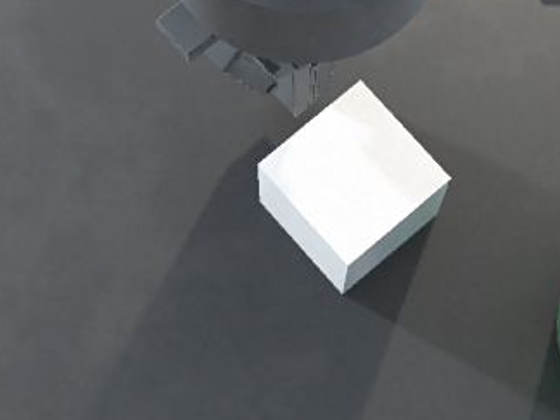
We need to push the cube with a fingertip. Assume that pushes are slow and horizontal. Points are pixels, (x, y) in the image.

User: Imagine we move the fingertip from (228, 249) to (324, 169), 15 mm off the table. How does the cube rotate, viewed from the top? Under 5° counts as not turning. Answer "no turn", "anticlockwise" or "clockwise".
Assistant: clockwise
